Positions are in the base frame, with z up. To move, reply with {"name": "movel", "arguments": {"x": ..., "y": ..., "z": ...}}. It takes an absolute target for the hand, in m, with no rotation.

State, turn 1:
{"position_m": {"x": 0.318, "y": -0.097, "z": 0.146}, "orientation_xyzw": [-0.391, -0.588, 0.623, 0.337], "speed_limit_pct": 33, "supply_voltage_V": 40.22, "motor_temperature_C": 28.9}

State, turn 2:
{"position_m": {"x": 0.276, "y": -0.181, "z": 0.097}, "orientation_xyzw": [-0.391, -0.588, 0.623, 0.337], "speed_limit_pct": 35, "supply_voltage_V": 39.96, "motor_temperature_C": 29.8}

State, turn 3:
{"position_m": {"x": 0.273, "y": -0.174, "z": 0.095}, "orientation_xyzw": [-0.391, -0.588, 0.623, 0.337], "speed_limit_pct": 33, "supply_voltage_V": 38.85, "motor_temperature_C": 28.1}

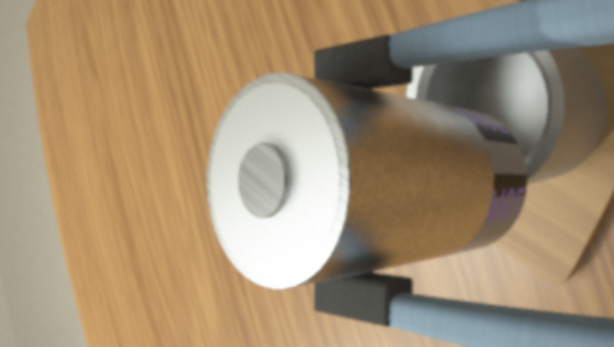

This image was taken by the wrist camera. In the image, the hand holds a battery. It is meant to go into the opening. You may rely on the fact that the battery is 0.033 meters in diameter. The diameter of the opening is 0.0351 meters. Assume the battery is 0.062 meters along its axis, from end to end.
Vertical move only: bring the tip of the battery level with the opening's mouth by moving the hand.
{"name": "movel", "arguments": {"x": 0.273, "y": -0.174, "z": 0.086}}

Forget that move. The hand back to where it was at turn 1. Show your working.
Now at {"x": 0.273, "y": -0.174, "z": 0.095}
Move by {"x": 0.045, "y": 0.077, "z": 0.051}
x: 0.273 + 0.045 = 0.318
y: -0.174 + 0.077 = -0.097
z: 0.095 + 0.051 = 0.146
Answer: {"name": "movel", "arguments": {"x": 0.318, "y": -0.097, "z": 0.146}}
